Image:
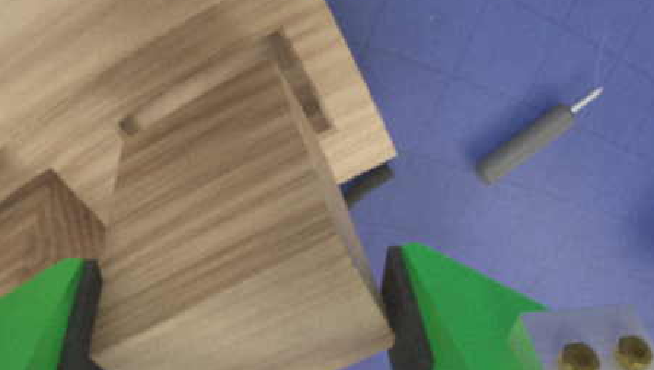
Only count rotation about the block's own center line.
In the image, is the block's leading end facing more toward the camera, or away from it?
away

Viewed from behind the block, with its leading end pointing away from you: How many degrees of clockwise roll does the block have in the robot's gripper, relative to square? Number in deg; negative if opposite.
-27
